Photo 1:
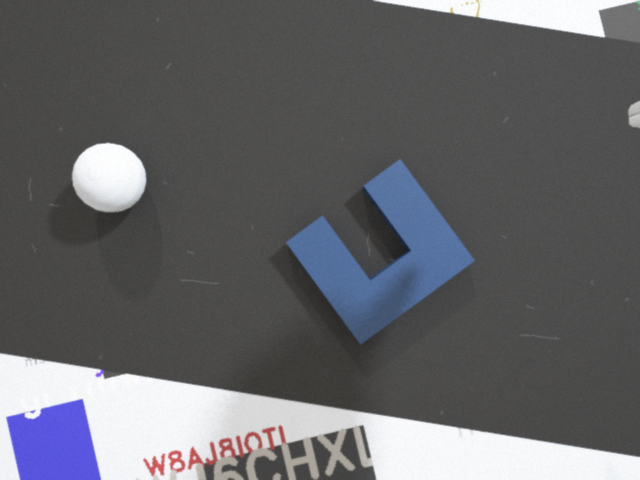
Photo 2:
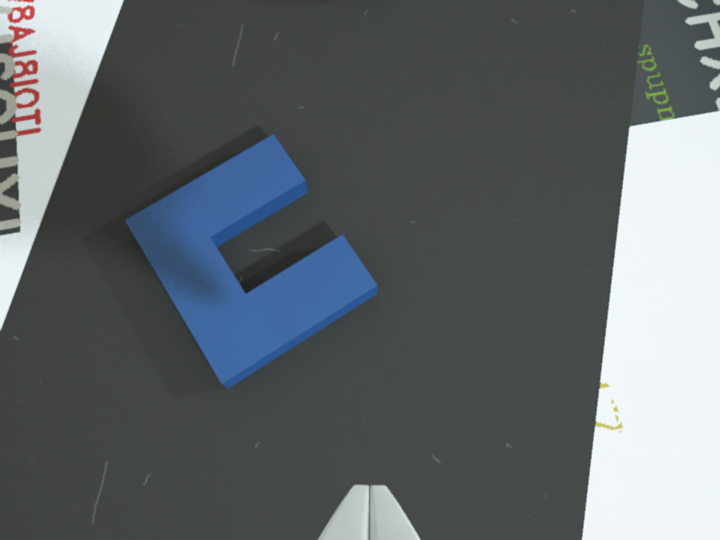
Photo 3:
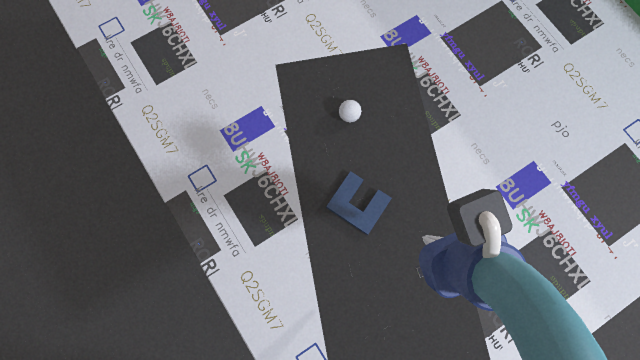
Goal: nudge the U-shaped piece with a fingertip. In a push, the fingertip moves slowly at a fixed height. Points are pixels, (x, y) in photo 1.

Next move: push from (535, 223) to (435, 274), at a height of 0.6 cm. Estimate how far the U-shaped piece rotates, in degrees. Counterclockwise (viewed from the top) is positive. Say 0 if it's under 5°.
-14
